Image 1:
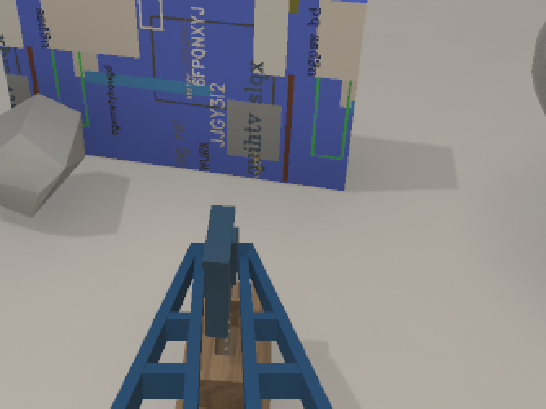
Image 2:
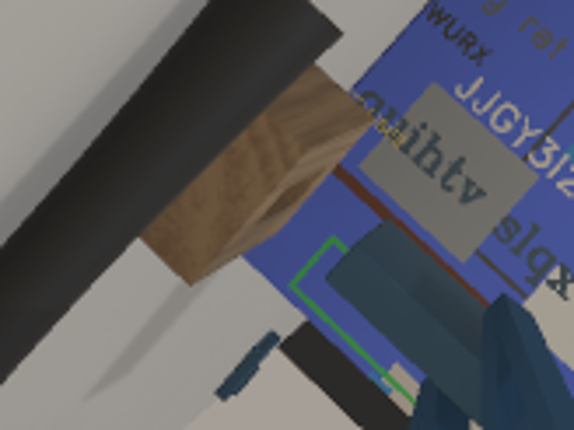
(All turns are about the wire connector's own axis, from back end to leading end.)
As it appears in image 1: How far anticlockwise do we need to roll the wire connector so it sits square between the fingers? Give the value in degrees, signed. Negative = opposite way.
6
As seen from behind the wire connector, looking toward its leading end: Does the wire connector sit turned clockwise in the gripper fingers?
yes
